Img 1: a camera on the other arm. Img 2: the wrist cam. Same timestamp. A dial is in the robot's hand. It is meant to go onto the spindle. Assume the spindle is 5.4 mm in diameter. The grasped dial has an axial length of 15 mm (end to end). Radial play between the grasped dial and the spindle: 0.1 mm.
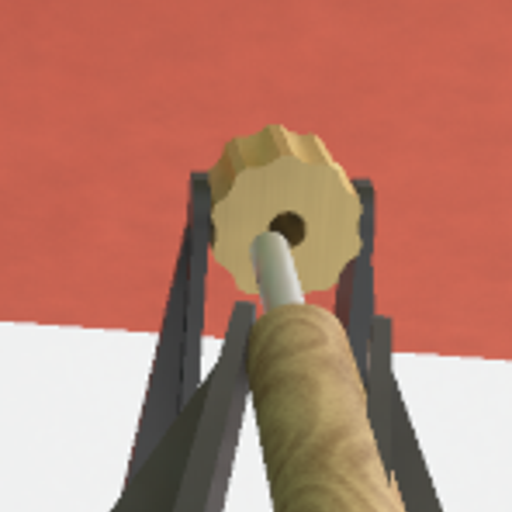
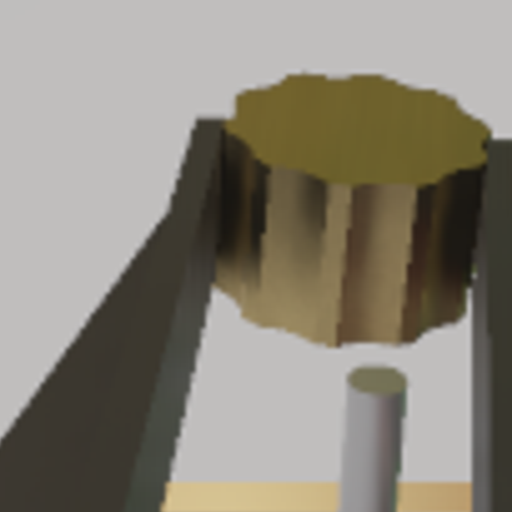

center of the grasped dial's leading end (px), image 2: [342, 282]
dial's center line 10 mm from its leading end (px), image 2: [353, 178]
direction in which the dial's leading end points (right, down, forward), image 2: [-0.09, 0.86, 0.50]
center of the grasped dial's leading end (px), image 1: [287, 230]

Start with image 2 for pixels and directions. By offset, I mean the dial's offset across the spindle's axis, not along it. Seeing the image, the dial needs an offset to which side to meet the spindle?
The right

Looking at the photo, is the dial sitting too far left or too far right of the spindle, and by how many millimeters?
Too far left, 3.6 mm
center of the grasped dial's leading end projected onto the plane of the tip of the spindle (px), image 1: [294, 255]
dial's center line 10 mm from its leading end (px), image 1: [277, 207]
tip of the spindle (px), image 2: [377, 379]
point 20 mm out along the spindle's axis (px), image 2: [393, 174]
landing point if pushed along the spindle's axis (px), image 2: [335, 380]
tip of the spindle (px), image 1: [269, 249]

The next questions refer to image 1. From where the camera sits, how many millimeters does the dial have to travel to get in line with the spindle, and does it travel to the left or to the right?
3.2 mm, to the left

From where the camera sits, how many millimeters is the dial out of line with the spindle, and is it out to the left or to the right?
3.2 mm, to the right
